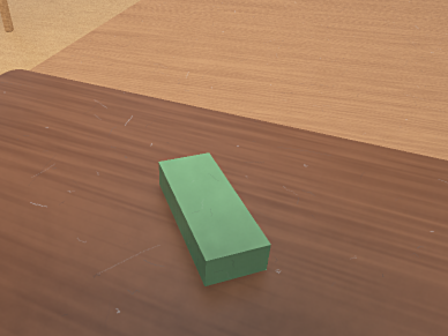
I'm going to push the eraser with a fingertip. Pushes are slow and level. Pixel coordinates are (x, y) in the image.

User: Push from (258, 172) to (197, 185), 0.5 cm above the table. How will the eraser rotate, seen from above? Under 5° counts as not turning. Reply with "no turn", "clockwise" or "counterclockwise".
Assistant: counterclockwise
